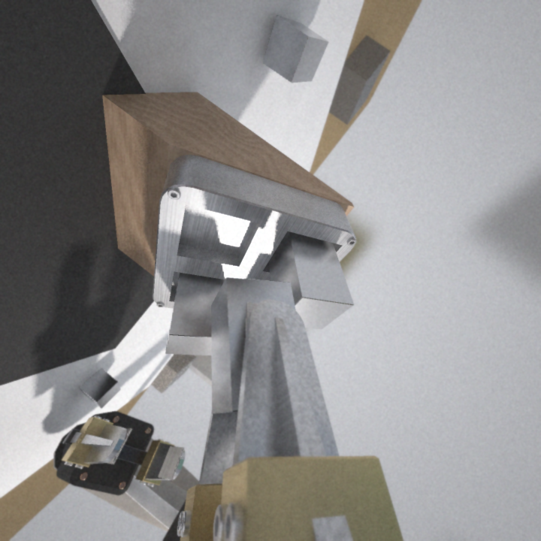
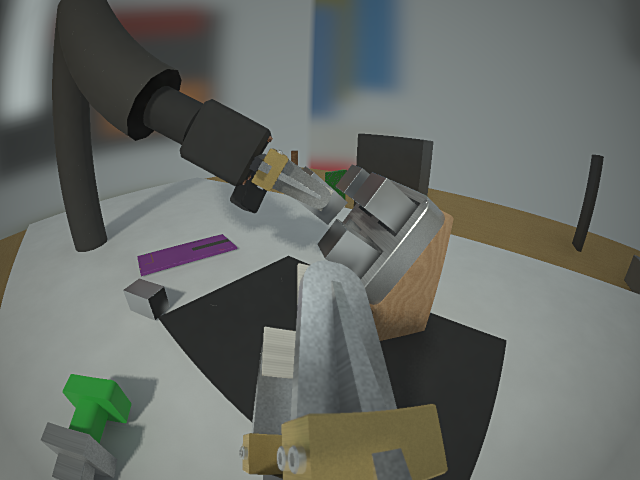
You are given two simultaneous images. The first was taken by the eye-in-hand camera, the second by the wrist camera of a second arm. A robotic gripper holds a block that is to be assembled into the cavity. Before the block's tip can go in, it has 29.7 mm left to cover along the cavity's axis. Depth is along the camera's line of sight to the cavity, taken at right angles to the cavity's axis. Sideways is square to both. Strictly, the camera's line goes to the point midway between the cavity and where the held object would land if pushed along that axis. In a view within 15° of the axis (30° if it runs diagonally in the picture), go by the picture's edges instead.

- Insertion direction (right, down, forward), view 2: [0.77, 0.49, 0.41]
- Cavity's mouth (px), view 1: [216, 240]

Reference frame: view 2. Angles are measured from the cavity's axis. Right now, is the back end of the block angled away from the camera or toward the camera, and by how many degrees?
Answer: Toward the camera, 7 degrees

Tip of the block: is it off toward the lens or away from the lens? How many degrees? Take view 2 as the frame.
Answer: Away from the lens, 7°
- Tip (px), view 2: [332, 208]

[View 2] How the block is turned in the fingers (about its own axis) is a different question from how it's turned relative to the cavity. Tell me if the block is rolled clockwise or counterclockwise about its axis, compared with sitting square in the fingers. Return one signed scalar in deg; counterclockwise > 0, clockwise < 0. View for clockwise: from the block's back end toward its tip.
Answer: 1
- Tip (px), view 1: [248, 293]
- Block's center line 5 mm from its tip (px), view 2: [329, 205]
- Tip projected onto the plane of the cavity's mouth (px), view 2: [354, 224]
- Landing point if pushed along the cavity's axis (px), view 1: [246, 246]

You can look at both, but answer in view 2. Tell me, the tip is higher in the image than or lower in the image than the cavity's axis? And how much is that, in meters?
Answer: Higher, 0.0158 m

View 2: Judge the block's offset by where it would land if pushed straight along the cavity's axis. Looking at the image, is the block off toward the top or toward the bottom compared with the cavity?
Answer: It's off toward the top of the image.
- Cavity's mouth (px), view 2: [345, 236]
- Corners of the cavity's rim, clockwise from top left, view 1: [185, 204], [260, 224], [239, 266], [176, 255]
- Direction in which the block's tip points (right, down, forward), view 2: [0.69, 0.51, 0.52]
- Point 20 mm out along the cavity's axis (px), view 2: [330, 226]
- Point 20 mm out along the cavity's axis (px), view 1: [214, 271]
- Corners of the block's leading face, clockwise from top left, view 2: [336, 193], [348, 202], [328, 225], [318, 214]

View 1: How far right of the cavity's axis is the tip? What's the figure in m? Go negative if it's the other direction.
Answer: 0.0155

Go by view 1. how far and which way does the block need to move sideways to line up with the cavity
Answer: 15.5 mm left
